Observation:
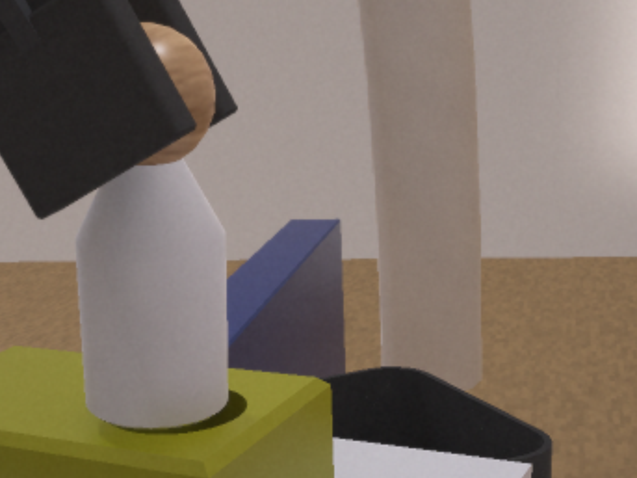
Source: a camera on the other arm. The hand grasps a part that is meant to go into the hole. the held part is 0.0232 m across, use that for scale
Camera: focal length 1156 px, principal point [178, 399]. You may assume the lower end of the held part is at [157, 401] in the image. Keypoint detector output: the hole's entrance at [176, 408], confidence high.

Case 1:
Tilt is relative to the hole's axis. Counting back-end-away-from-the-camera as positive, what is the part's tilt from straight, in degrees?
-4 degrees
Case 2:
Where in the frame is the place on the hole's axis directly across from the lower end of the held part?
[175, 394]
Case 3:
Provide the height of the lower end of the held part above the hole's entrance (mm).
2.5
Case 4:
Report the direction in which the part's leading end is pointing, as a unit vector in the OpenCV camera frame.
[0.03, 0.92, 0.39]
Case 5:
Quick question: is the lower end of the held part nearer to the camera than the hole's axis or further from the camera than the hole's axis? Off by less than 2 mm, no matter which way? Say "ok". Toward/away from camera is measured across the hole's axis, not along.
Nearer
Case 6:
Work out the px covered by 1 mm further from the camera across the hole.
2.0
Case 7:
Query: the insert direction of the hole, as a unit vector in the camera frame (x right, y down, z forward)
[0.08, 0.94, 0.33]
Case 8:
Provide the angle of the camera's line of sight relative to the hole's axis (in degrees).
70
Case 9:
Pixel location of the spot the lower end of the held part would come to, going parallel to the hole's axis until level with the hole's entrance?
[158, 415]
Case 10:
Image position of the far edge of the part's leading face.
[155, 375]
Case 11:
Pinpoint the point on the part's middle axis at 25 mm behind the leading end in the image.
[150, 252]
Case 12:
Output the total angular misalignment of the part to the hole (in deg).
5
